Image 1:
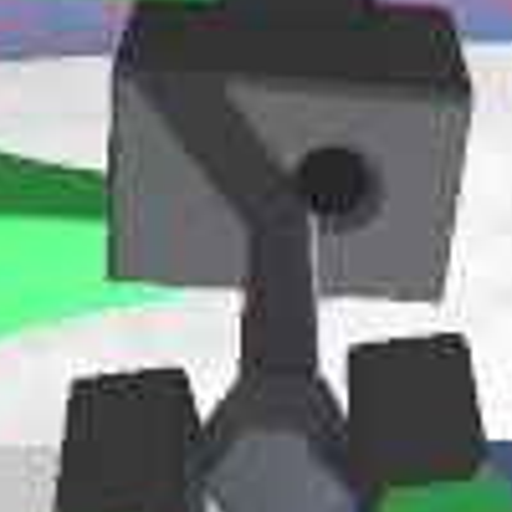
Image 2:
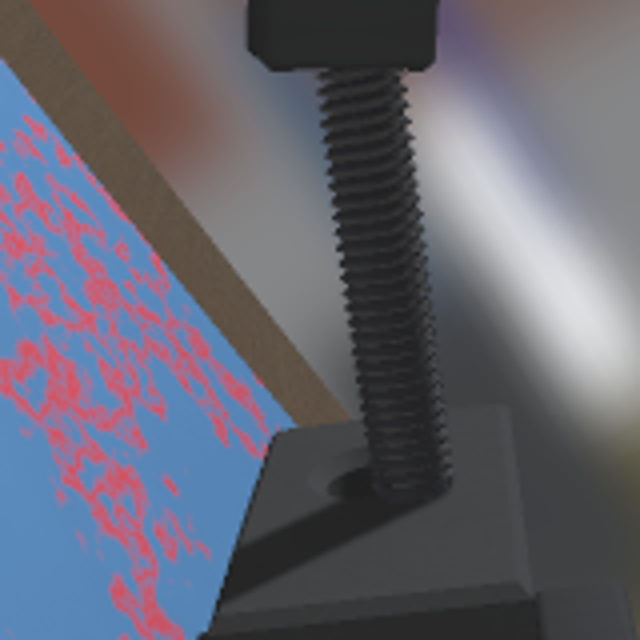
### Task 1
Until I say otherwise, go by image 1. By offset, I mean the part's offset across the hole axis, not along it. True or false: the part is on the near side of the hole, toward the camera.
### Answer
False

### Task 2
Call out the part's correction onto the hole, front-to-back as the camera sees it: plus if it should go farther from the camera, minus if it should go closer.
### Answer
-3.3 mm

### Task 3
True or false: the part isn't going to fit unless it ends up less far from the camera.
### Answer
True

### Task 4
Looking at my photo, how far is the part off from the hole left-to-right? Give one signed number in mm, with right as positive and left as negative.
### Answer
-4.3 mm
